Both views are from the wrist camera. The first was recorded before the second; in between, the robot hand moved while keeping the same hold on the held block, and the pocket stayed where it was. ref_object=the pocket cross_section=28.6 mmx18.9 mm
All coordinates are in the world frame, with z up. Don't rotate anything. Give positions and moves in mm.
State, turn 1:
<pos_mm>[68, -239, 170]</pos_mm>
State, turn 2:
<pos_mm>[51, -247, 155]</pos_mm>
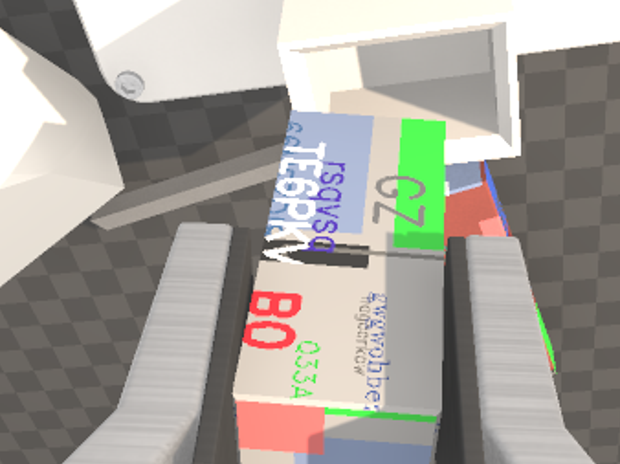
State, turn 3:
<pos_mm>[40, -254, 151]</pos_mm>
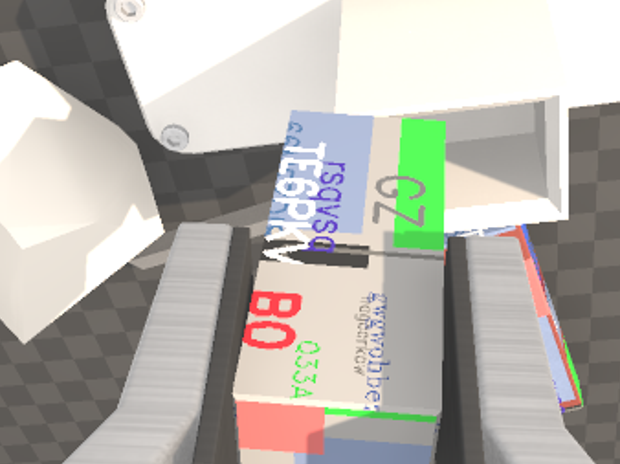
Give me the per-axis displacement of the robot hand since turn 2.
[-11, -7, -4]
